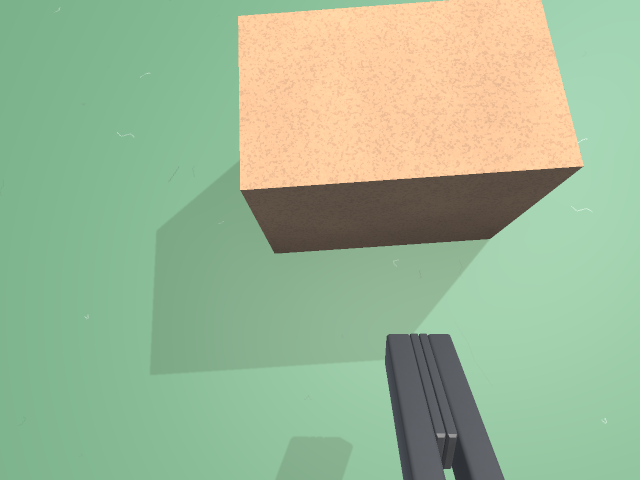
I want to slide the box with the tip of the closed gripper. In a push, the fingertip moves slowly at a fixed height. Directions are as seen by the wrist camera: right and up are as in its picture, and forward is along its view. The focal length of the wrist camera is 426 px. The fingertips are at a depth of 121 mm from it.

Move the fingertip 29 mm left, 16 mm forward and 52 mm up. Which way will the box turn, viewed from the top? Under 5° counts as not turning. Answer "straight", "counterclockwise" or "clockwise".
clockwise

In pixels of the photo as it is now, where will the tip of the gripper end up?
(314, 174)

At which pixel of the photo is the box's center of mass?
(384, 145)

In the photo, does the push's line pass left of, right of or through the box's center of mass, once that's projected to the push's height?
Left of it
